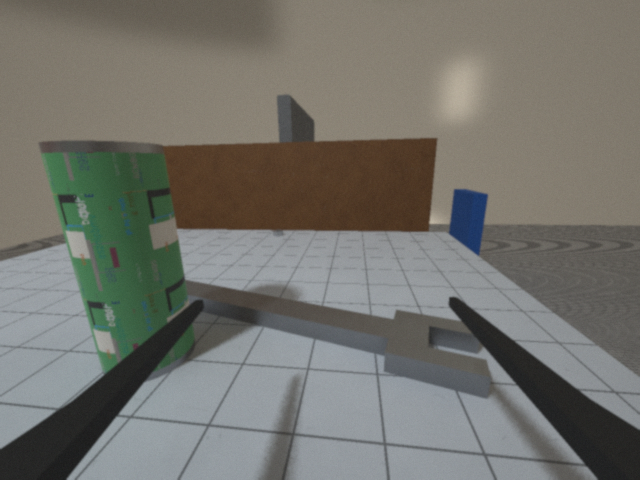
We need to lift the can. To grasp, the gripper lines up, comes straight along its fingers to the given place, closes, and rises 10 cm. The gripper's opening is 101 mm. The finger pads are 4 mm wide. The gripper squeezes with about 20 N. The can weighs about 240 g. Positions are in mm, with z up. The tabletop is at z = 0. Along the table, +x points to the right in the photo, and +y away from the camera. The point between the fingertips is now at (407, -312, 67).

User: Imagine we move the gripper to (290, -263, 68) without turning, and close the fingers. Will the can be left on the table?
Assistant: No.
